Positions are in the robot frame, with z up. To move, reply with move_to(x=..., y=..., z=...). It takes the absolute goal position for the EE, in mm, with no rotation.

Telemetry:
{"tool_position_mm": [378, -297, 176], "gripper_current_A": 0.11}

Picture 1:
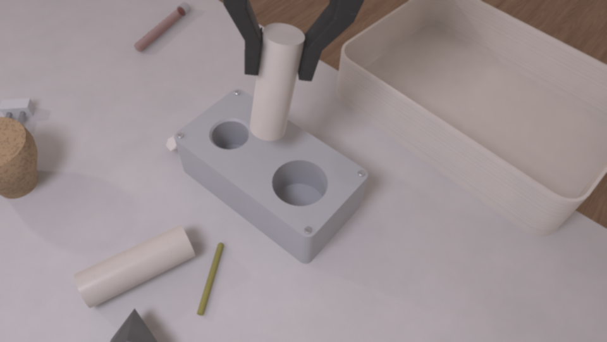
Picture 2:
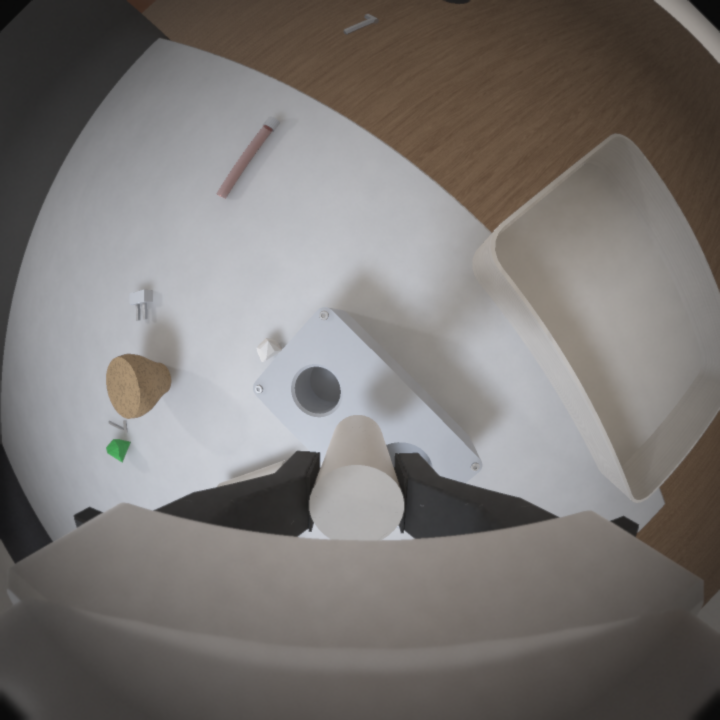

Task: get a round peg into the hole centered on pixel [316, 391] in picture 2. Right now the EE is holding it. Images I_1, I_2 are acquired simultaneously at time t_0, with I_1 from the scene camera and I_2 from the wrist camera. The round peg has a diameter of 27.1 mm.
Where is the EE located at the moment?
[378, -297, 176]
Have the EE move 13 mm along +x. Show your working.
Now at [378, -297, 176]
Move by [13, 0, 0]
x: 378 + 13 = 391
y: -297 + 0 = -297
z: 176 + 0 = 176
So: move_to(x=391, y=-297, z=176)
